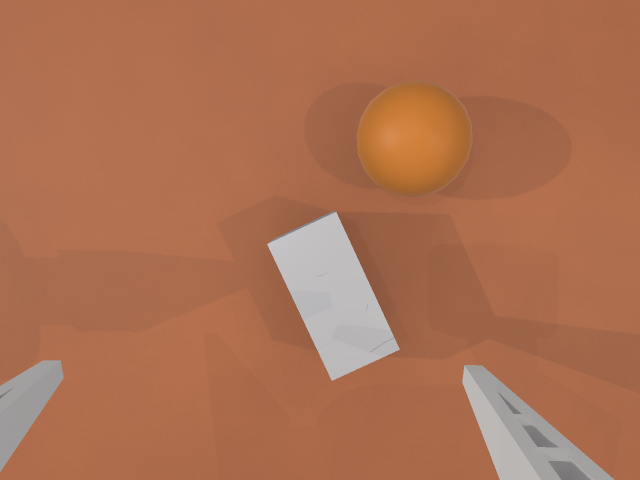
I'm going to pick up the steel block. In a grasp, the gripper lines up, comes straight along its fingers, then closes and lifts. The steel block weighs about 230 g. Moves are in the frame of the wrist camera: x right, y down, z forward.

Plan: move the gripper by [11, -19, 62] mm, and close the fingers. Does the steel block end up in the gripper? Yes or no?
Yes

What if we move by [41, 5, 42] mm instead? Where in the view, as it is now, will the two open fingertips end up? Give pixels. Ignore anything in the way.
[274, 347] and [559, 351]

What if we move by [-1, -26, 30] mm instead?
[117, 245] and [428, 250]

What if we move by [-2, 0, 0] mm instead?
[53, 369] and [454, 373]

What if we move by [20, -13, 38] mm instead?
[199, 288] and [493, 292]

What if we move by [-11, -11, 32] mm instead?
[82, 300] and [392, 304]
